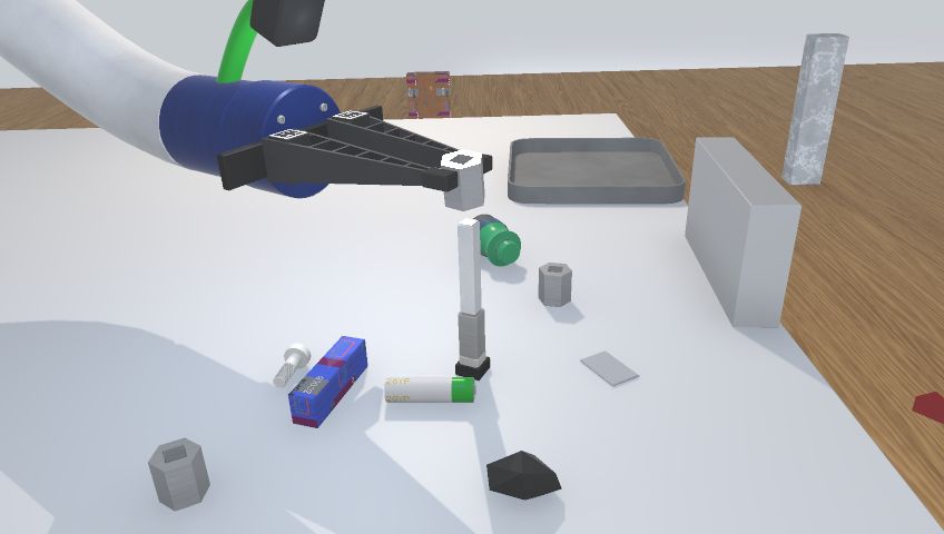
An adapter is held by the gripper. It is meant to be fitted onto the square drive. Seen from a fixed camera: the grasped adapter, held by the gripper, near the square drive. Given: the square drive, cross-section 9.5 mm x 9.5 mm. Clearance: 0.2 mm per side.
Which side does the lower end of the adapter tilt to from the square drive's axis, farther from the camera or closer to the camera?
Farther
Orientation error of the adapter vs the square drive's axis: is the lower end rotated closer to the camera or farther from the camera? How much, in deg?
7° farther
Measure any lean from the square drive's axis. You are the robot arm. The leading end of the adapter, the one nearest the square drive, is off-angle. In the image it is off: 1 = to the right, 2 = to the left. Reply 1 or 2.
1
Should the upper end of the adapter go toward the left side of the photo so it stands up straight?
No
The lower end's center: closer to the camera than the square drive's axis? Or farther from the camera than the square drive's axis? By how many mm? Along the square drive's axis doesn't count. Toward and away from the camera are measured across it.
3.6 mm closer
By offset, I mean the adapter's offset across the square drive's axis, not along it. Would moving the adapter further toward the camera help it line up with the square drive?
No
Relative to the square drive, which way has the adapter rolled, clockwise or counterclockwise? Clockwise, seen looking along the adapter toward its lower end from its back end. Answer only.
Clockwise
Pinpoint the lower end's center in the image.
(465, 201)
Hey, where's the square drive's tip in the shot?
(468, 221)
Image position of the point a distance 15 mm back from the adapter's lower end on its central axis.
(462, 175)
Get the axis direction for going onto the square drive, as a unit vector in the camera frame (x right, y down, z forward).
[0.03, 0.90, 0.44]
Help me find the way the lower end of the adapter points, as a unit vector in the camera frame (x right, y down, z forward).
[0.08, 0.83, 0.55]
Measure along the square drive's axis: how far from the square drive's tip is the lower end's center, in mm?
13.4 mm
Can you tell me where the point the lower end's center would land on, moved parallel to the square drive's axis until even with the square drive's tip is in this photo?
(466, 224)
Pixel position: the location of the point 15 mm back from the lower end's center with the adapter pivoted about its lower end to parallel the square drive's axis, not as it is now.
(464, 174)
